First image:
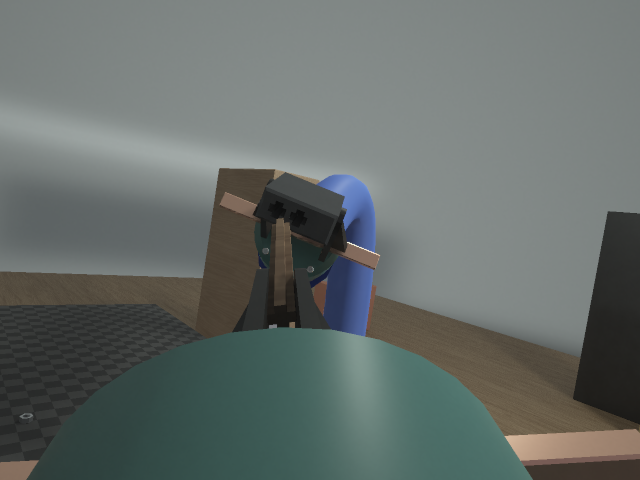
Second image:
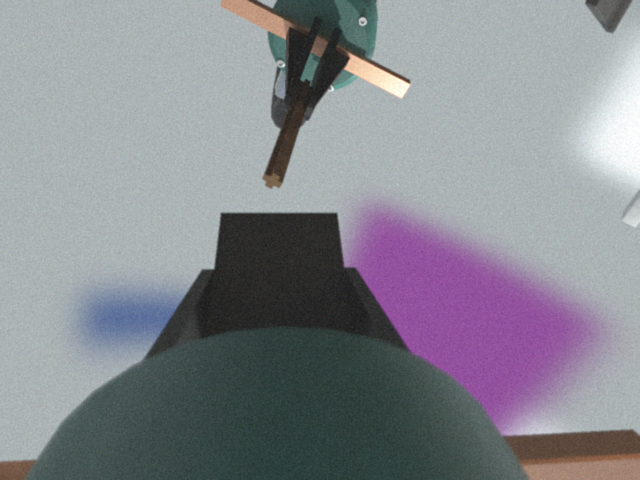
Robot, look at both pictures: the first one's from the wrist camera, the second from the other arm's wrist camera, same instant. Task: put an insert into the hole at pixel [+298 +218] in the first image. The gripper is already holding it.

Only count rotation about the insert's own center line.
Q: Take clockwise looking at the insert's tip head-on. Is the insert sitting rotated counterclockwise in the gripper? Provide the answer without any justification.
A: No
